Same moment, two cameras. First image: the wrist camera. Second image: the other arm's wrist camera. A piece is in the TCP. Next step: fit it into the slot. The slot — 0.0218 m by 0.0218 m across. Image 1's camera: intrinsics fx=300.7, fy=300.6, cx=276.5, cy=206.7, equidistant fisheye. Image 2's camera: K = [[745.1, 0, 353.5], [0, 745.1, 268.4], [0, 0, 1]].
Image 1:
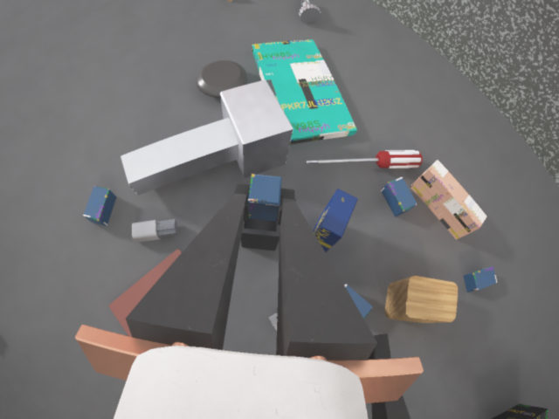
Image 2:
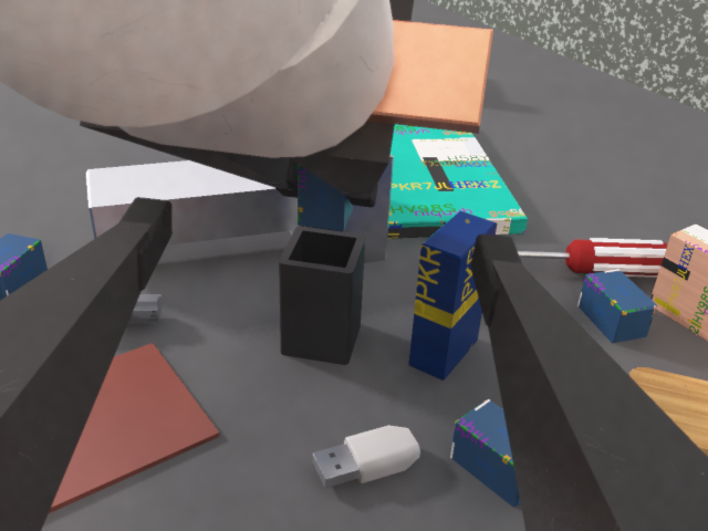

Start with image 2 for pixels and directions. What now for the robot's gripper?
It's lined up and straight, so slide it straight in.
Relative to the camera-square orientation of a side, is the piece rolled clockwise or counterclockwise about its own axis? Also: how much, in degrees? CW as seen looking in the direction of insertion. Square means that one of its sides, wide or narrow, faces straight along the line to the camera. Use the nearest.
Clockwise, 12.3 degrees
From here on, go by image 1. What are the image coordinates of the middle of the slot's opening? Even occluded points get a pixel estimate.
[261, 214]
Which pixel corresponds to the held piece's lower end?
[263, 207]
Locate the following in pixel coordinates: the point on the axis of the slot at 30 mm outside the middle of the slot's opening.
[263, 197]
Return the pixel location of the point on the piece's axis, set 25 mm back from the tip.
[265, 191]
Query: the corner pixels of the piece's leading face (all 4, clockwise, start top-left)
[252, 195], [276, 197], [274, 220], [250, 217]
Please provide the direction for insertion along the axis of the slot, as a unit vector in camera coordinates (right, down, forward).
[-0.08, 0.35, 0.93]
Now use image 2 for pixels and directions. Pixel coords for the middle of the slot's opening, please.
[323, 248]
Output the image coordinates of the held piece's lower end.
[325, 218]
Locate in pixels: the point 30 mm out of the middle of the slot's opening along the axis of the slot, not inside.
[324, 177]
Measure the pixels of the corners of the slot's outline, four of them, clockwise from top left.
[302, 230], [357, 237], [345, 267], [287, 259]
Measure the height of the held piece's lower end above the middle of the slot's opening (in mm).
12.9 mm
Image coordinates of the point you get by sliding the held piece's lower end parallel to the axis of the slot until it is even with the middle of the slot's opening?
[325, 248]
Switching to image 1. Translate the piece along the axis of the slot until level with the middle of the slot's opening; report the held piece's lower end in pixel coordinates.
[262, 214]
